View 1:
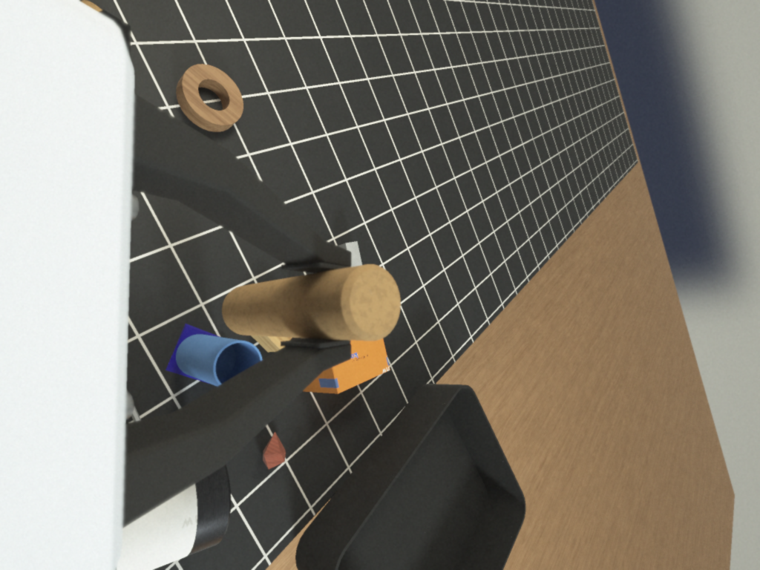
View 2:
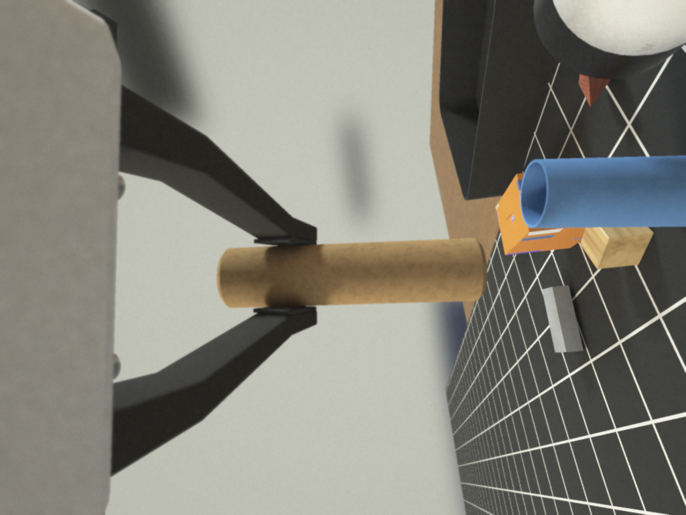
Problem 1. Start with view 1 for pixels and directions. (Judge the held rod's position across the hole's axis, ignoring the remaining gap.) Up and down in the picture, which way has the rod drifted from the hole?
Up

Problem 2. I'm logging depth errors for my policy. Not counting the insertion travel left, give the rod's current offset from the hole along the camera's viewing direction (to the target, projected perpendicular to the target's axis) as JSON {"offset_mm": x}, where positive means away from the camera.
{"offset_mm": -13}

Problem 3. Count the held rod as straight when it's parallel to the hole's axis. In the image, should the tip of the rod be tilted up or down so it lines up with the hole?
up
